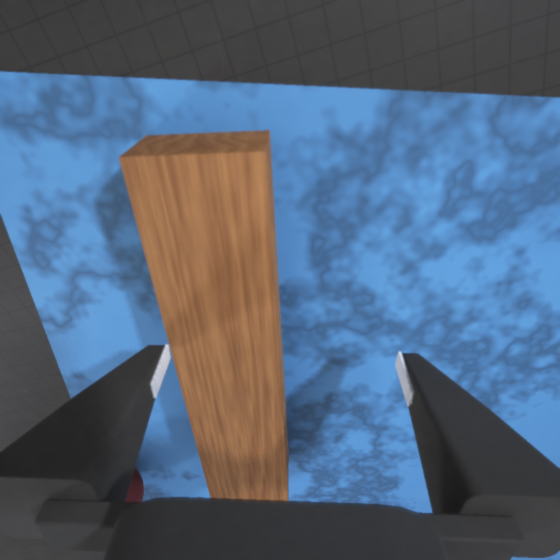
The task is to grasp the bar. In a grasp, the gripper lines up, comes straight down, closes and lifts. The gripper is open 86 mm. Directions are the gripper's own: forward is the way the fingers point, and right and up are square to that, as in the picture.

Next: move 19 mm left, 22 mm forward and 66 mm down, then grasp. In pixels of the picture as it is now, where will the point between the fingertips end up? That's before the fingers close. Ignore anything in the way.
(243, 416)

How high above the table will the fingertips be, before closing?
6 mm

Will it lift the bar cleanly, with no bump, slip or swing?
Yes.
